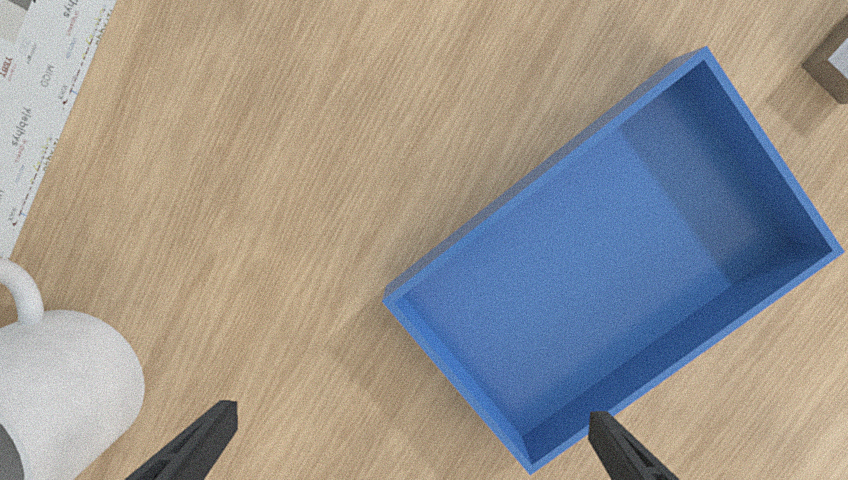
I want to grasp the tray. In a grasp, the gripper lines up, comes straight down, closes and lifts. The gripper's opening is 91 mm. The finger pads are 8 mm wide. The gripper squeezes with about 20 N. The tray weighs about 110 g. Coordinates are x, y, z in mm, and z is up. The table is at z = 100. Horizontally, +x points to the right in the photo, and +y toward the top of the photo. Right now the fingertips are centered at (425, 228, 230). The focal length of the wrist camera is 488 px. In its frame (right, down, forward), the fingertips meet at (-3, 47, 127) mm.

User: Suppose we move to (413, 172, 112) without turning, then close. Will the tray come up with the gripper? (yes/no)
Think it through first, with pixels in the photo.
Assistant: Open fingertips: (305, 395) and (481, 400)
Their height above the table: 12 mm
Way in: a finger hits the tray at (486, 411).
Answer: no

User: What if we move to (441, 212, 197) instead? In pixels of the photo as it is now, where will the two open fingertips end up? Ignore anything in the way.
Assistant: (326, 408) and (601, 416)

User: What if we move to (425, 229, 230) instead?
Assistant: (237, 410) and (588, 421)

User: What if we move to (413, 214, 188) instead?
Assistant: (248, 388) and (510, 395)

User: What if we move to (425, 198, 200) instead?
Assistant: (277, 451) and (553, 459)
